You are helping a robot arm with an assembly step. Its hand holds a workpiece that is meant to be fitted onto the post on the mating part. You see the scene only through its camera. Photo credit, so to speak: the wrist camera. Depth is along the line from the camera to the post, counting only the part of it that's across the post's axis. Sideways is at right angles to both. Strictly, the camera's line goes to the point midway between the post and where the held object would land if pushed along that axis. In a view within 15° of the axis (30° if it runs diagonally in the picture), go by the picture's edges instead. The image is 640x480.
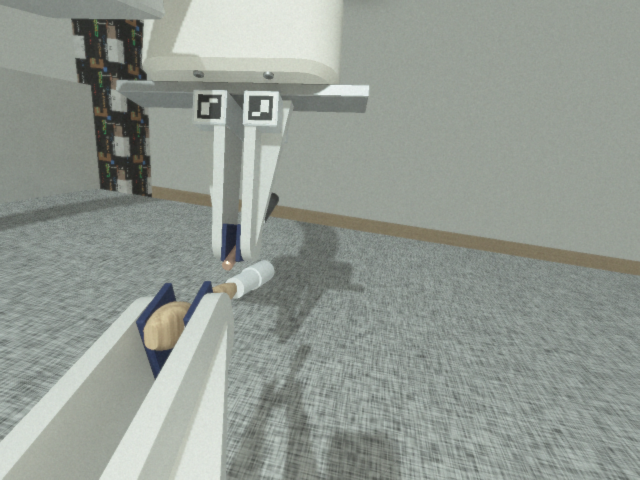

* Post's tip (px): [226, 266]
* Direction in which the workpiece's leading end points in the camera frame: [0.23, -0.13, 0.97]

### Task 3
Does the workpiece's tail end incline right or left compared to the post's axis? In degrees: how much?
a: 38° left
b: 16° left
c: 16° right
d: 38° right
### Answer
b

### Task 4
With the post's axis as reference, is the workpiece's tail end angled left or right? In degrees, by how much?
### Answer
16° left
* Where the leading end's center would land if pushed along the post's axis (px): [266, 267]
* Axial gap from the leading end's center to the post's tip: 3 mm

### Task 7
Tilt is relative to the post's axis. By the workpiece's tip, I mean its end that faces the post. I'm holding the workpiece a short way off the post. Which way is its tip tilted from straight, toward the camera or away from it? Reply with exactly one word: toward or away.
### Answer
away

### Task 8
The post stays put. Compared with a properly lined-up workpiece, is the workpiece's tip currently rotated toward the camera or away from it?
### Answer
The tip is rotated 11° away from the camera.
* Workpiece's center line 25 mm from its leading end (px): [239, 285]

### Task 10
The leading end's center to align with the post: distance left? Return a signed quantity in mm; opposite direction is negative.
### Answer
17

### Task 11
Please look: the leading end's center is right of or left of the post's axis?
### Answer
Right

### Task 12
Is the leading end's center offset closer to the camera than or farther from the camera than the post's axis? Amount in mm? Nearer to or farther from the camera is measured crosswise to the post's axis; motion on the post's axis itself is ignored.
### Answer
11 mm closer

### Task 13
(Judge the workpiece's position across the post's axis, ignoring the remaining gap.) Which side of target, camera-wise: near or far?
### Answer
Near.
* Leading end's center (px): [264, 270]
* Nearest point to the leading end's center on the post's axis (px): [224, 270]
